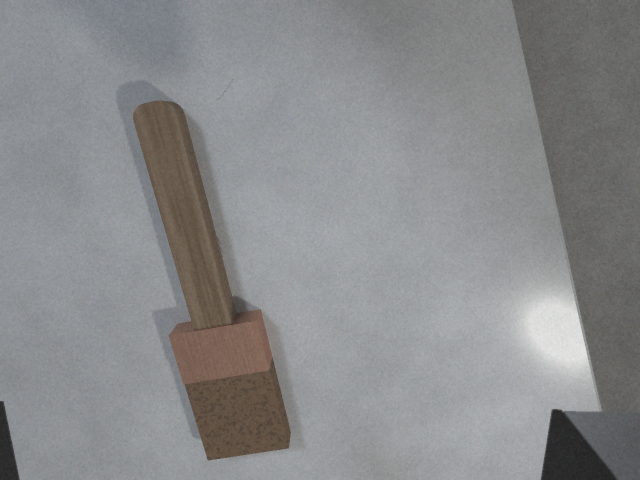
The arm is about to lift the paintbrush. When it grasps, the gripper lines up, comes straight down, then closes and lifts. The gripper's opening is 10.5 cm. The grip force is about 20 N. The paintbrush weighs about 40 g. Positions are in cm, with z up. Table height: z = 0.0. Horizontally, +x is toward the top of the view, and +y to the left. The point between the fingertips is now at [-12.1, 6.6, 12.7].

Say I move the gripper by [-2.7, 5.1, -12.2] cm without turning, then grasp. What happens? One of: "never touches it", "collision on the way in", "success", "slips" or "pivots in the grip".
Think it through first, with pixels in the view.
Open fingertips: [90, 314] and [310, 316]
Their height above the table: 0.5 cm
Way in: clear.
The fingers overlap it by 0.8 cm from their tips.
Width at the pads: 4.3 cm
Once gripped, the pads press on it about 5° from head-on.
Weight: about 40 g
Center of mass: [215, 322], 0.1 cm horizontally from the middle of where it's gripped
The pads can hold that.
Answer: success
